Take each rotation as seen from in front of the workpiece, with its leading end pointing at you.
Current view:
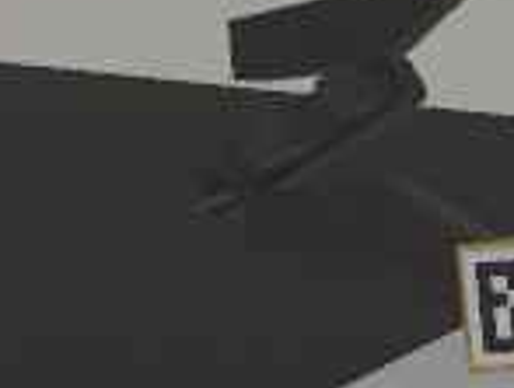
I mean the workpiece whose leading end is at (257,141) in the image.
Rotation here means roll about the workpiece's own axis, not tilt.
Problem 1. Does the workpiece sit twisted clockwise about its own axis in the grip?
no
